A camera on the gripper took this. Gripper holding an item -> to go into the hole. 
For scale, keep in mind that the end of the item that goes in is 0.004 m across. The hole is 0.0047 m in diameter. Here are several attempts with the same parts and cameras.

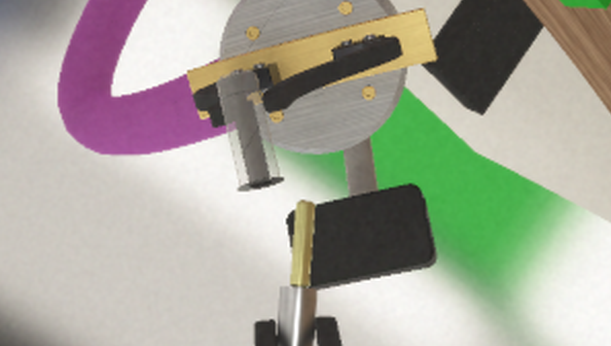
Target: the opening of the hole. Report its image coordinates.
[260, 184]
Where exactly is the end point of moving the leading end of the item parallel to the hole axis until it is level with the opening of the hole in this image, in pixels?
[299, 175]

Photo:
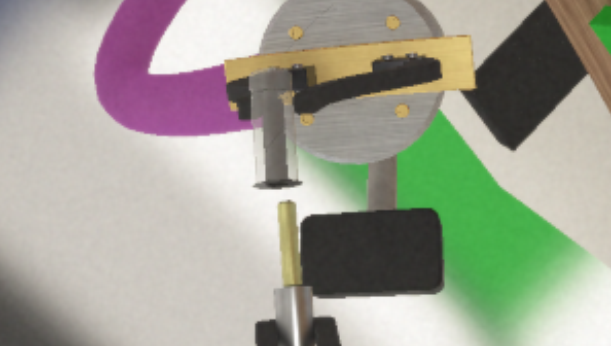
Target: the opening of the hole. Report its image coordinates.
[277, 184]
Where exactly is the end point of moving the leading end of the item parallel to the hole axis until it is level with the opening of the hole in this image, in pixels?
[285, 186]

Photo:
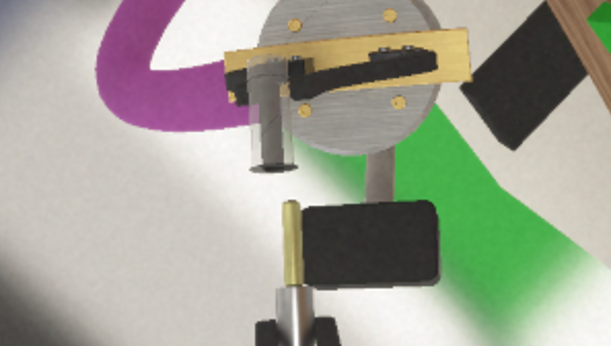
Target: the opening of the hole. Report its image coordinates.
[273, 168]
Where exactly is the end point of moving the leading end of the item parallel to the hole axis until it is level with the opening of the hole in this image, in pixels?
[288, 167]

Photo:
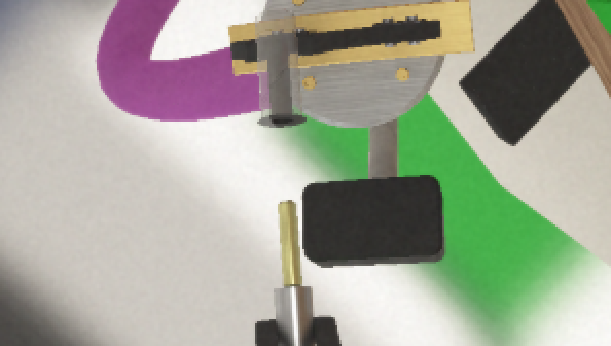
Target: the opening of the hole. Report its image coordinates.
[282, 120]
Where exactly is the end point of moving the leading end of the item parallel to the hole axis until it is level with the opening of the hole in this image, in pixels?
[281, 121]

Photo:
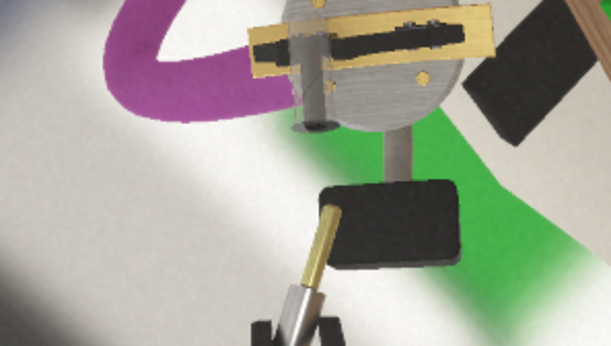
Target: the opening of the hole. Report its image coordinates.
[315, 126]
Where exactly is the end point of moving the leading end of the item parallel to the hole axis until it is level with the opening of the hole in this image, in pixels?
[327, 127]

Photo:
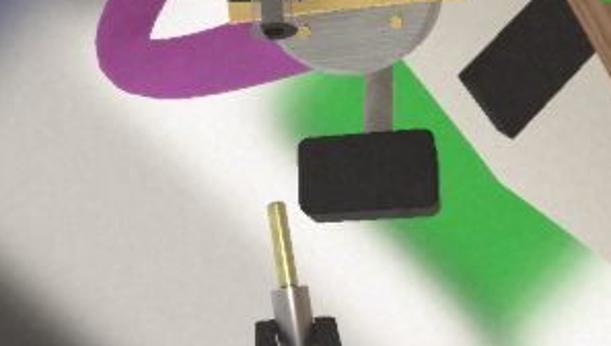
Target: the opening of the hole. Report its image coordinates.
[273, 31]
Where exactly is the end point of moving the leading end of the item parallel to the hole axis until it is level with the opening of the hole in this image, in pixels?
[264, 34]
